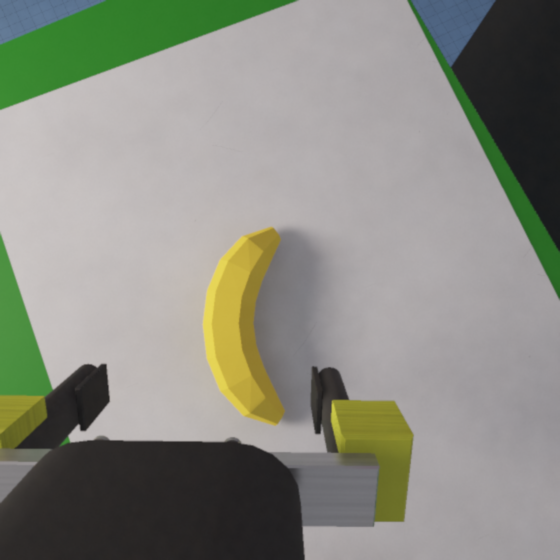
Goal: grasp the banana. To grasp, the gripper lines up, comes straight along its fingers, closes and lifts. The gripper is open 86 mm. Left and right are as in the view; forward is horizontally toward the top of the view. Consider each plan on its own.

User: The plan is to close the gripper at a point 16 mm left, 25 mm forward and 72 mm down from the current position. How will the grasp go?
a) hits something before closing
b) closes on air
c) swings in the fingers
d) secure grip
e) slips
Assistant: d

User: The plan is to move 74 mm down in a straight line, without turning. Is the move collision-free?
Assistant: Yes.
